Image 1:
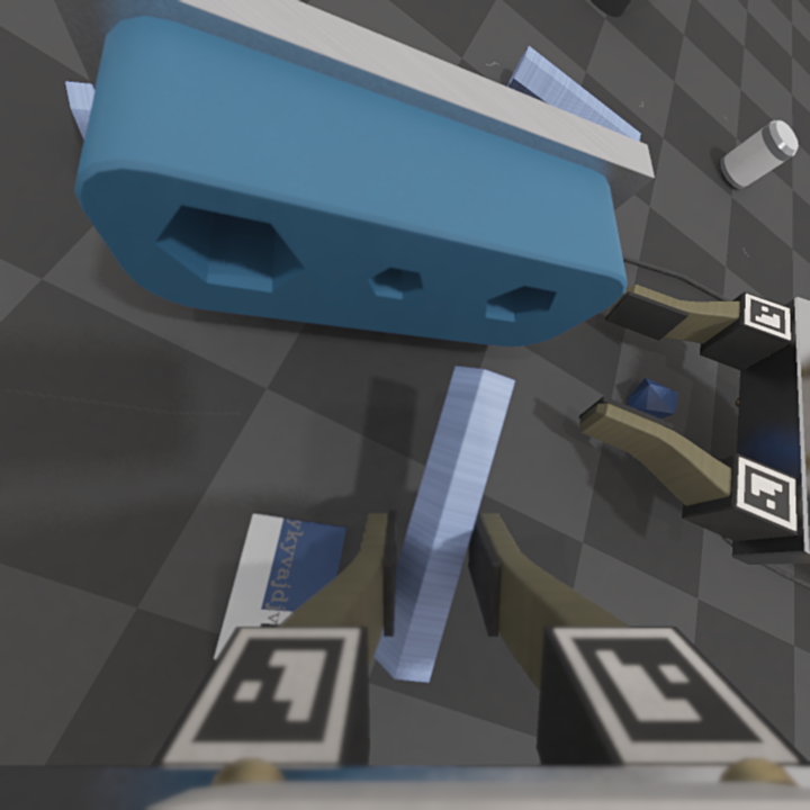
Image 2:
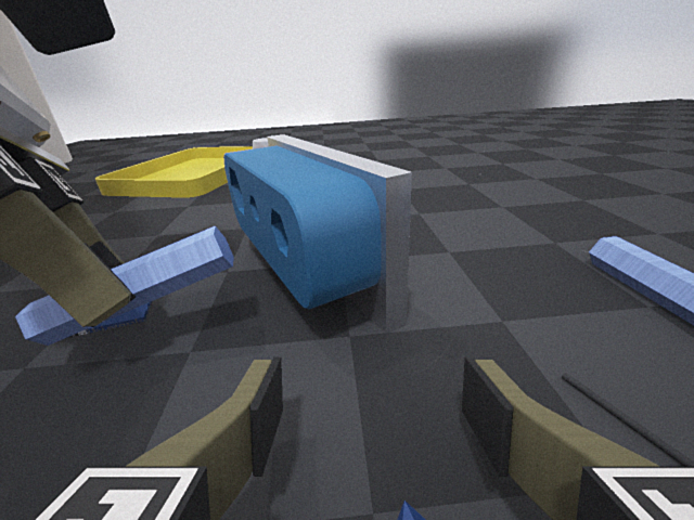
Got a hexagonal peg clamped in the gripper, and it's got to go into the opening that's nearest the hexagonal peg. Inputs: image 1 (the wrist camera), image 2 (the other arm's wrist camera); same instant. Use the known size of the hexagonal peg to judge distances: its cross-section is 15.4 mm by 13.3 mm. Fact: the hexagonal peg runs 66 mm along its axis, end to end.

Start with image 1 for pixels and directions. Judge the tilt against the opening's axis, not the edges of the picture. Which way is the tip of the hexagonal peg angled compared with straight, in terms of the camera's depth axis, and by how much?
Toward the camera, 4°

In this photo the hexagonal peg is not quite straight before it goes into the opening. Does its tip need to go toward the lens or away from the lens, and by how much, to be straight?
Away from the lens, 4°

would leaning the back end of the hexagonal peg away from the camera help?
no

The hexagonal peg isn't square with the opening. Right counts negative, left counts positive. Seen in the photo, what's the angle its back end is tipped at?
20°

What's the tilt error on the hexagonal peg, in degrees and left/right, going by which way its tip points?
20° right

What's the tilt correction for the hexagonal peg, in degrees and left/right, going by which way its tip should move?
20° left

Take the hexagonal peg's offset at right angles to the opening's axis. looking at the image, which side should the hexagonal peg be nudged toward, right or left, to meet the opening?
right
